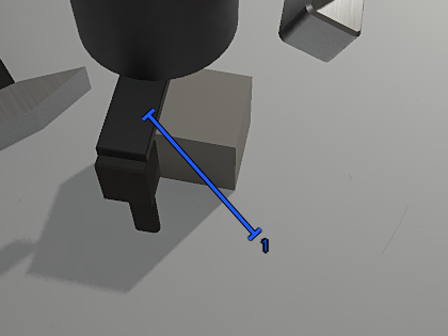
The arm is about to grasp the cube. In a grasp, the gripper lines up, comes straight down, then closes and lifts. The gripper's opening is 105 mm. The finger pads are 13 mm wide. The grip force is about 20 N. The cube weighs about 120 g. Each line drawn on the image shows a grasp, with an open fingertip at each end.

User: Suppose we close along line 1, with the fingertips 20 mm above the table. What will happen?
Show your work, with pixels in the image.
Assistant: Open fingertips: (148, 114) and (254, 234)
Way in: clear.
The fingers overlap it by 31 mm from their tips.
They meet a corner or a slope.
That's too steep for friction to hold.
Answer: It slips out as the fingers close.
